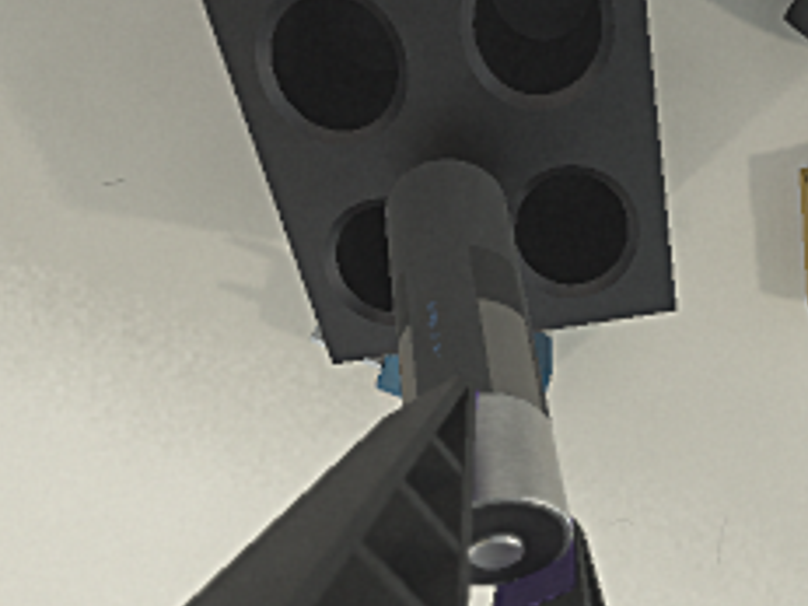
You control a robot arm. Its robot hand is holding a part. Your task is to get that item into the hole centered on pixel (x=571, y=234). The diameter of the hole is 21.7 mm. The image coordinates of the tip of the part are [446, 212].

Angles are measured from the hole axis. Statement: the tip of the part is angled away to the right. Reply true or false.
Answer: false
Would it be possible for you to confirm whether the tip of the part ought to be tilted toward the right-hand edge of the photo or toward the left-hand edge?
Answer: It ought to be tilted toward the right-hand edge.
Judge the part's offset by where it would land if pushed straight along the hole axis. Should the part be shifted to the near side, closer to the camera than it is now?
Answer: No
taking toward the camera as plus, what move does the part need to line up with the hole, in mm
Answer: -5.1 mm
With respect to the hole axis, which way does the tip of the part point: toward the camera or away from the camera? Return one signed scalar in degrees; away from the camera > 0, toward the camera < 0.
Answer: -16
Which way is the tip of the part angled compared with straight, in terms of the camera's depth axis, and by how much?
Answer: Toward the camera, 16°
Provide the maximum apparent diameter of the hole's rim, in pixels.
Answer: 115 px
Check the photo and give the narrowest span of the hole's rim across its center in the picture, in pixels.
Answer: 112 px
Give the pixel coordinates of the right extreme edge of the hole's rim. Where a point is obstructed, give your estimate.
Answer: [627, 242]
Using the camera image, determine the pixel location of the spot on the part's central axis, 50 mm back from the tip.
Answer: [478, 431]
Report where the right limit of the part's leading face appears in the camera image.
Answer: [506, 213]
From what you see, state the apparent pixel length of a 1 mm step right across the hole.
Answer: 5.3
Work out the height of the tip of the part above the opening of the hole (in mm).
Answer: 11.3 mm
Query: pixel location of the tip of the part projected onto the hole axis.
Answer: [572, 258]
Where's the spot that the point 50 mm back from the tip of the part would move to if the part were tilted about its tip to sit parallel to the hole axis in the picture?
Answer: [409, 346]
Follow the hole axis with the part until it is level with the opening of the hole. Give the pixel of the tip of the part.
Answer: [452, 190]
